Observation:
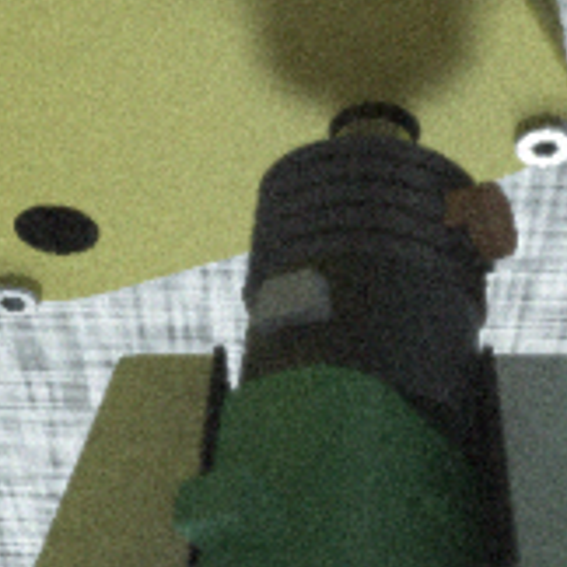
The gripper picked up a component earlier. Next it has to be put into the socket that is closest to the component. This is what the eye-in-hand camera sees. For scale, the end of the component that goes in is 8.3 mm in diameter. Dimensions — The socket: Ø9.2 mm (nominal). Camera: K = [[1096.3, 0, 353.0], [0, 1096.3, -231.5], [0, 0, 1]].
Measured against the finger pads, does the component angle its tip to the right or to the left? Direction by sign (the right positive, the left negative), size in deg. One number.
3.8
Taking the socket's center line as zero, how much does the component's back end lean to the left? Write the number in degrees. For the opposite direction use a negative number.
3.1
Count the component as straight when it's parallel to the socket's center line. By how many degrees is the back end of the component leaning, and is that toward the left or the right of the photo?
3.1°, toward the left.
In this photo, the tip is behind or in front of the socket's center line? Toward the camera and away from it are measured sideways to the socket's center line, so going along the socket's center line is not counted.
In front
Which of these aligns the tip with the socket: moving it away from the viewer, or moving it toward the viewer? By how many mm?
Away, 2.2 mm
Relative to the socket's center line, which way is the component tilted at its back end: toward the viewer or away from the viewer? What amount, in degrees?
Away, 0.3°
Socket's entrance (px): [374, 132]
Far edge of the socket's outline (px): [374, 161]
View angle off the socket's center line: 52.3°
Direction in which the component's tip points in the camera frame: [0.07, -0.56, 0.82]
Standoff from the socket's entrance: 2.9 mm
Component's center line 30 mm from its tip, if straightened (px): [375, 489]
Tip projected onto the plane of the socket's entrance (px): [373, 117]
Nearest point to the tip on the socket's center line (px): [374, 157]
